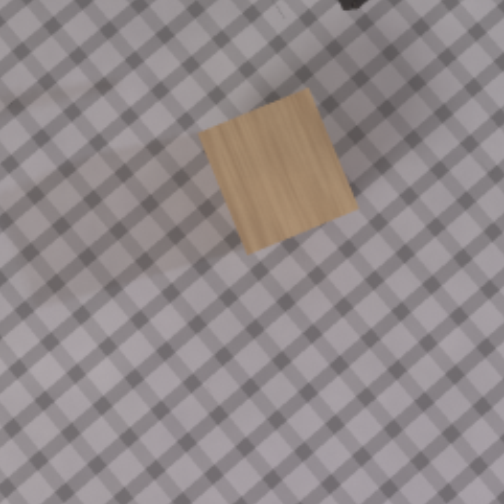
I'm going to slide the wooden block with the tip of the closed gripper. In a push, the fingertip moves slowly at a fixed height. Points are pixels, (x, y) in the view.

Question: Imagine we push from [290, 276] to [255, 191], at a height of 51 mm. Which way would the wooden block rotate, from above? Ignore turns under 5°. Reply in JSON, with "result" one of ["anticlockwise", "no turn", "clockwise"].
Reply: {"result": "clockwise"}
